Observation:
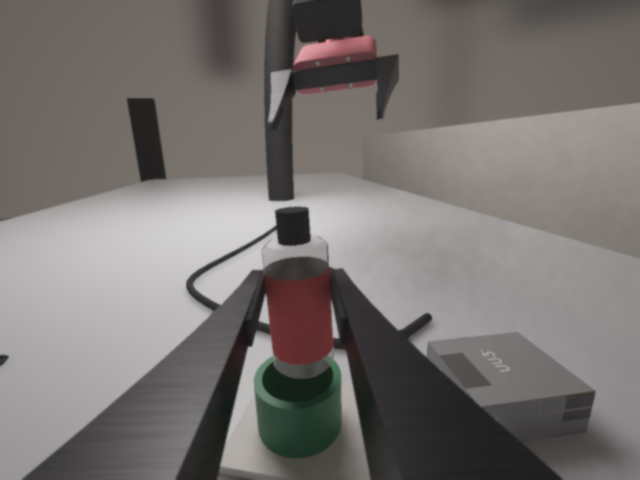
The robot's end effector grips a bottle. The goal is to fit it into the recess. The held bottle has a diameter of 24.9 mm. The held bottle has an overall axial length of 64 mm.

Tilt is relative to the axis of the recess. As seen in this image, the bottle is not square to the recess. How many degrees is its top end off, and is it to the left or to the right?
1.9 degrees, to the left

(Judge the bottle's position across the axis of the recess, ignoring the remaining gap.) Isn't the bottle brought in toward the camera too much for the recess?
Yes

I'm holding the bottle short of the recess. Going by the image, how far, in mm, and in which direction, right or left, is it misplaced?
3 mm, right

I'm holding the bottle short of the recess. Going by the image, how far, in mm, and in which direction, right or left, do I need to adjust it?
3 mm, left
